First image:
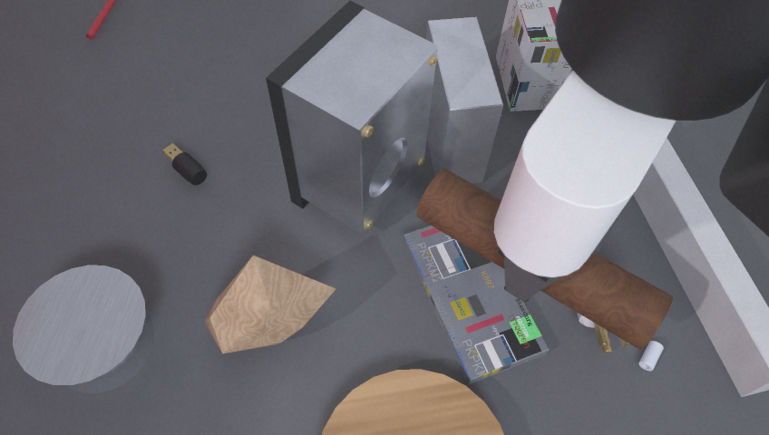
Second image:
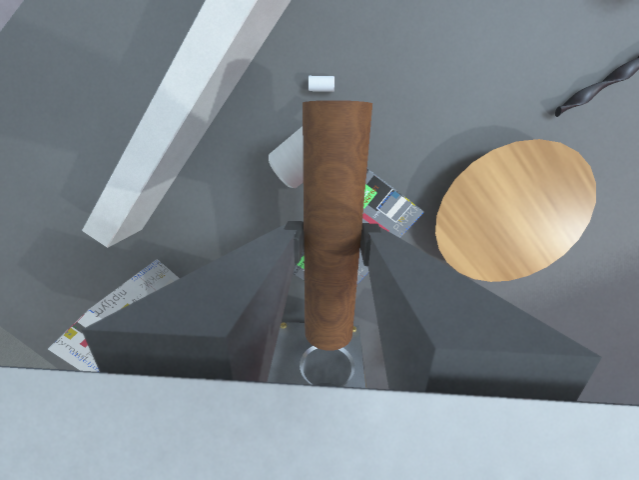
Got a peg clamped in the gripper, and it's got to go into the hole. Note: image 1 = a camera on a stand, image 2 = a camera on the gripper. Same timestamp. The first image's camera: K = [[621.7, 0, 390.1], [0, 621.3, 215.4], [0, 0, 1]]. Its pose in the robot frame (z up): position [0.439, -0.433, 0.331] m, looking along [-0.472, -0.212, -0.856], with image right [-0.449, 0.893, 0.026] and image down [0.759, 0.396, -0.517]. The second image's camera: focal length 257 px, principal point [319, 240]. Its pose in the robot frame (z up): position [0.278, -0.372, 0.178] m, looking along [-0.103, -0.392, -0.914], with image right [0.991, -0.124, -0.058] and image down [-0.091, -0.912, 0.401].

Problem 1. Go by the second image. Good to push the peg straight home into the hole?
Yes. It's lined up and straight, so slide it straight in.
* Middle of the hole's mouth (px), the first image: [388, 168]
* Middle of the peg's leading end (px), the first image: [432, 193]
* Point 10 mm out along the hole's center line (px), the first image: [403, 176]
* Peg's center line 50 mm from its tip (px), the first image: [513, 240]
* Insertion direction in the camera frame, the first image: [-0.82, -0.49, 0.27]
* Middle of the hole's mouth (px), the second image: [327, 364]
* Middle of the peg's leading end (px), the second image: [328, 331]
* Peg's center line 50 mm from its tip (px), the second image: [331, 262]
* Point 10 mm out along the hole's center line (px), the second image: [327, 353]
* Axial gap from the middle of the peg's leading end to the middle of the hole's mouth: 28.4 mm
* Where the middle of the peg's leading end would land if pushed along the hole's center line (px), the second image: [327, 364]
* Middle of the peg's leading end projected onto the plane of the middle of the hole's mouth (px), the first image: [388, 168]
